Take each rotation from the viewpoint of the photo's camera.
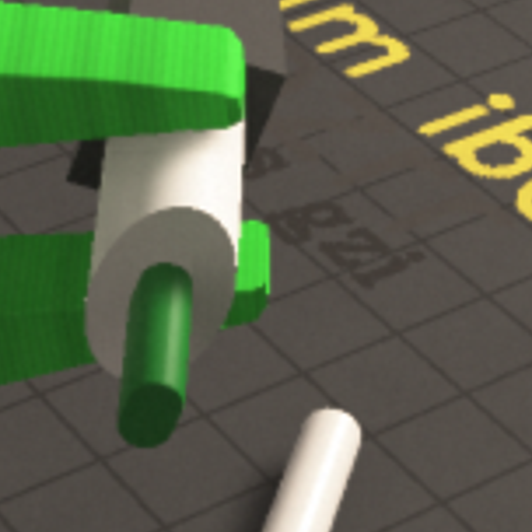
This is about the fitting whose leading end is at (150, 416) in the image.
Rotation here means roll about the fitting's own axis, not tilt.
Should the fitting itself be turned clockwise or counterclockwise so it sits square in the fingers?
counterclockwise
